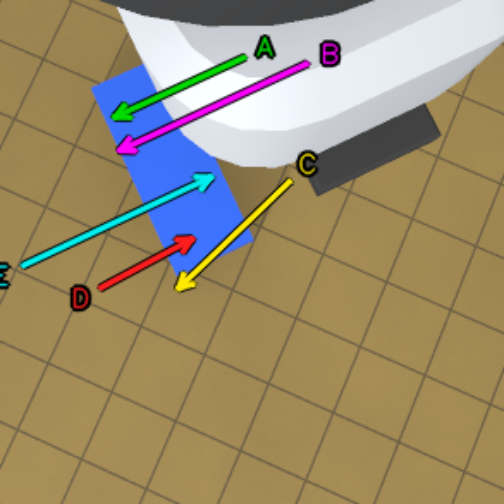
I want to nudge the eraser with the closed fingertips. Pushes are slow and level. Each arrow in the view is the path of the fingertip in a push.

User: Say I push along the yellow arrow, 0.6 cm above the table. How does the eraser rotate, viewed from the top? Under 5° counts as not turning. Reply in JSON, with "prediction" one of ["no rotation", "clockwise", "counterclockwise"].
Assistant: {"prediction": "clockwise"}
